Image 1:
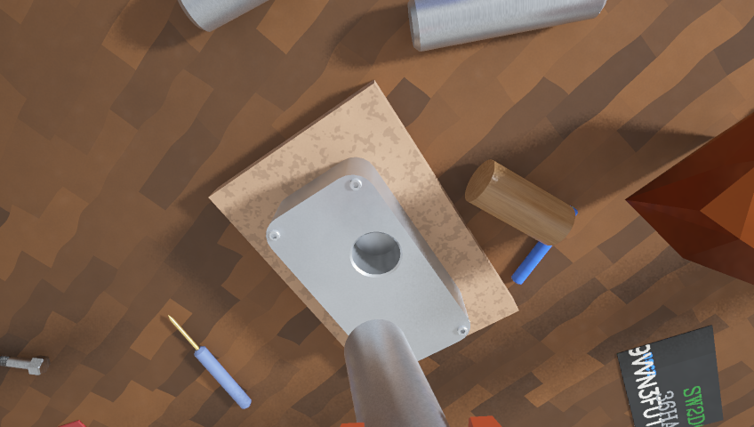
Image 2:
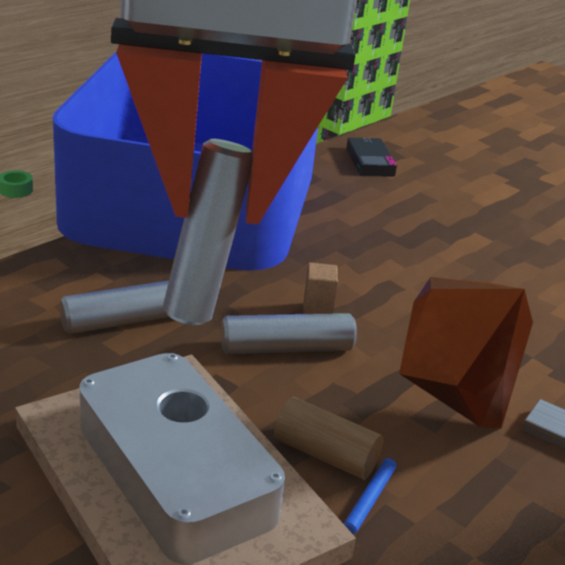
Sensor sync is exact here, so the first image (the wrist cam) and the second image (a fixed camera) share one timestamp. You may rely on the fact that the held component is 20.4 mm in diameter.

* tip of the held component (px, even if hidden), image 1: [374, 345]
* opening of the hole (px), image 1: [376, 255]
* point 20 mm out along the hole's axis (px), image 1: [376, 282]
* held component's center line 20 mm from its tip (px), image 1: [386, 382]
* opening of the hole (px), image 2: [183, 405]
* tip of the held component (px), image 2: [186, 316]
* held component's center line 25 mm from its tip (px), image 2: [201, 258]
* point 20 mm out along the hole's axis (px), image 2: [185, 368]
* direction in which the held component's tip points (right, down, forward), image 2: [-0.27, 0.92, 0.30]
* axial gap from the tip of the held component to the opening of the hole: 50 mm
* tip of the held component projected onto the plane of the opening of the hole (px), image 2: [181, 411]
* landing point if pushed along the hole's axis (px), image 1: [375, 263]
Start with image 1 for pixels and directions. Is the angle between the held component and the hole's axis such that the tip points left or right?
left
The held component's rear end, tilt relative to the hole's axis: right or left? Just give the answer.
right
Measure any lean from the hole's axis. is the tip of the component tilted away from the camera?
yes
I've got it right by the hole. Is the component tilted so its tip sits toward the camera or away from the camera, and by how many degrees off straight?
Tip away from the camera, 14°
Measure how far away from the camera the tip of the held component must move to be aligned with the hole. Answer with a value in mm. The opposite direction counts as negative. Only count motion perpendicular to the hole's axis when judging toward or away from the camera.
-4
